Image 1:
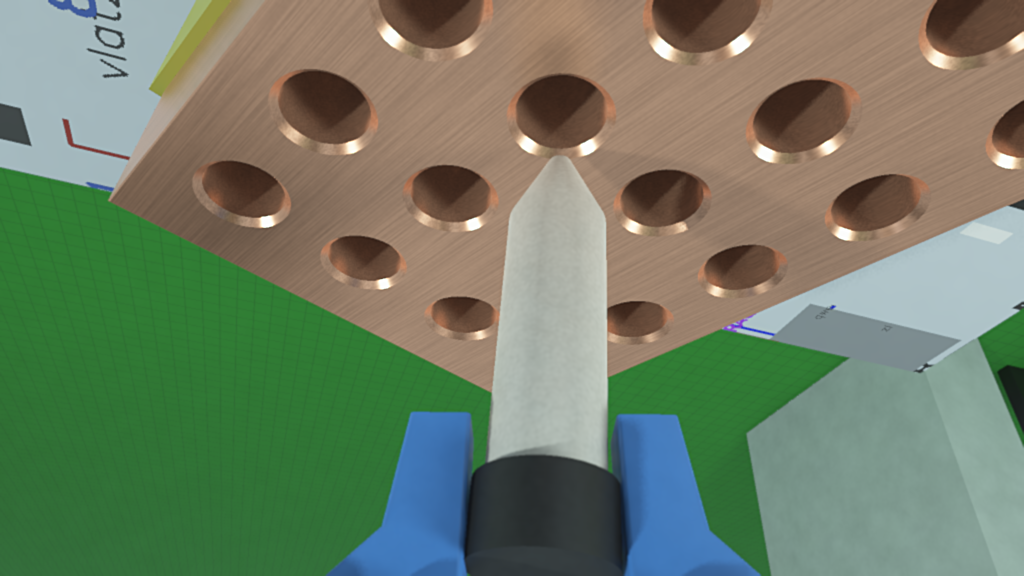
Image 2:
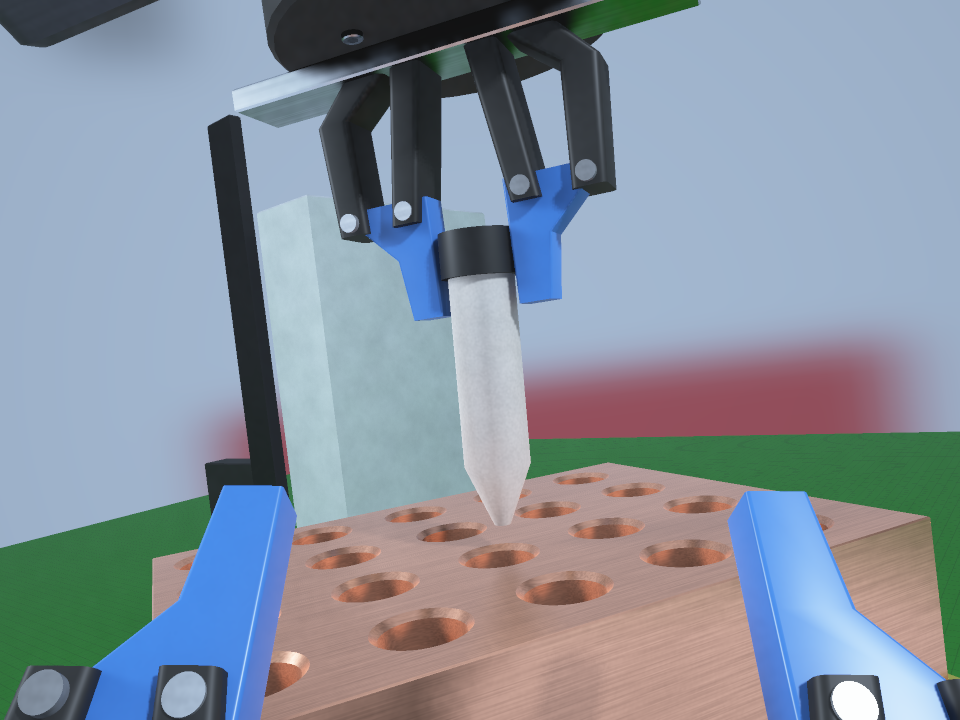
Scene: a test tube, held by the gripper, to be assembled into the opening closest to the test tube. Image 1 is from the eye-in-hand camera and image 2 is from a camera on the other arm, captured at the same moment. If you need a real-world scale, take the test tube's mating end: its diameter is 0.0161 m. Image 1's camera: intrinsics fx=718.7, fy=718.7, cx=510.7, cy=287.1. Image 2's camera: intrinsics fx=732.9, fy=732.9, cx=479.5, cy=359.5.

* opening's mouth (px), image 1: (561, 119)
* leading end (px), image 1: (560, 163)
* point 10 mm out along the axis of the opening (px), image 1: (561, 157)
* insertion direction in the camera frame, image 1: [0.04, -0.80, 0.60]
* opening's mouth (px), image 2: (499, 554)
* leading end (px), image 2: (502, 523)
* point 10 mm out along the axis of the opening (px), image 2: (493, 513)
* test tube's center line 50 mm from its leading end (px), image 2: (484, 318)
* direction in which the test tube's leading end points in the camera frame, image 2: [0.09, 1.00, 0.03]
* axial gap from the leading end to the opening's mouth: 6.1 mm
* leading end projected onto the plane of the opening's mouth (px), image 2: (505, 548)
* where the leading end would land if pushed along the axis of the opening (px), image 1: (559, 140)

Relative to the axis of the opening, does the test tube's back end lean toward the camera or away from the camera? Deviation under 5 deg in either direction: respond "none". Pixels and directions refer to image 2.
none

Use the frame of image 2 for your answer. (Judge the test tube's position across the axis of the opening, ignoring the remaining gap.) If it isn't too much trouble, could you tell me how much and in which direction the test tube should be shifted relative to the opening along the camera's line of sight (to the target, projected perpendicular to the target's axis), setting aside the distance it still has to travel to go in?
4.7 mm toward the camera

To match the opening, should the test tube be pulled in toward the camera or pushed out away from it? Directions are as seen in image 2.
Pulled in

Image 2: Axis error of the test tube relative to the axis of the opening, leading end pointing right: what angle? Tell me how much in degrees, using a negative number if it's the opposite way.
-2

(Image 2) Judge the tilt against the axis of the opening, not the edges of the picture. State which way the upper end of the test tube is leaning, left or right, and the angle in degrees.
Right, 2 degrees

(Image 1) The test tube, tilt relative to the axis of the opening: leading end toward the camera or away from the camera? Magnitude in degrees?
0 deg
